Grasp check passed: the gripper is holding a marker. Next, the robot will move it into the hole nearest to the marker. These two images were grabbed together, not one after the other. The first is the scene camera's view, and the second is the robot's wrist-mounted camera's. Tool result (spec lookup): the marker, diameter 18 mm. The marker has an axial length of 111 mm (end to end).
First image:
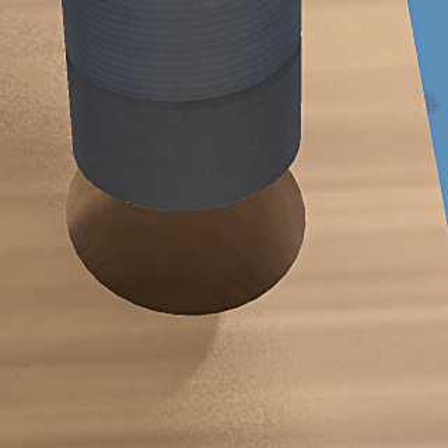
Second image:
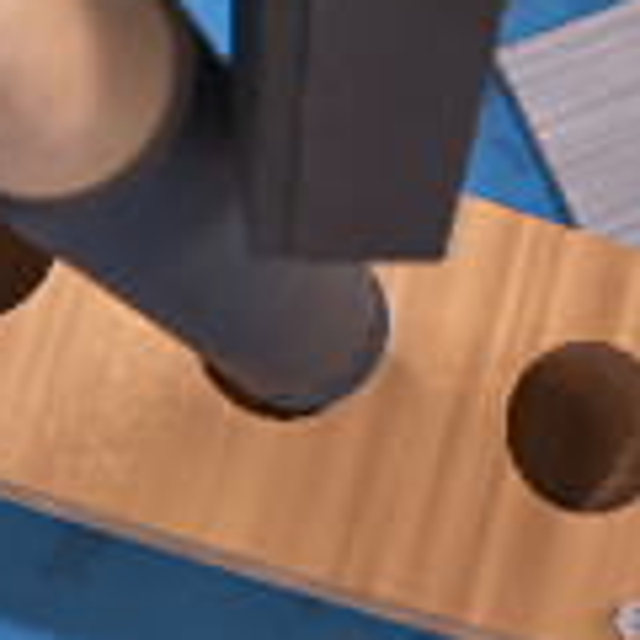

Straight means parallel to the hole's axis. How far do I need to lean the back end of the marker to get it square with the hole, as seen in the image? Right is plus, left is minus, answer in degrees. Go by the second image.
19°
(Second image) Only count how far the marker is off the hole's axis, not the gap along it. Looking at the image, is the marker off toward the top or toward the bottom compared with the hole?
It's off toward the bottom of the image.
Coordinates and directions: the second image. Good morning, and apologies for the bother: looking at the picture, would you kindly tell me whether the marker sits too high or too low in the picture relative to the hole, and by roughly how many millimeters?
Too low, by 1 mm
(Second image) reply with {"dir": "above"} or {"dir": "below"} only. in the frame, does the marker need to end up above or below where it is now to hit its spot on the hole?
{"dir": "above"}
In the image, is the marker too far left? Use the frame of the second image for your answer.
No
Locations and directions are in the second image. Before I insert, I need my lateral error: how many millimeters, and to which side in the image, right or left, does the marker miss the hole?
1 mm, right
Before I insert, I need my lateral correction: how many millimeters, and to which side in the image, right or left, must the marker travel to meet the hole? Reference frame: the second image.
1 mm, left
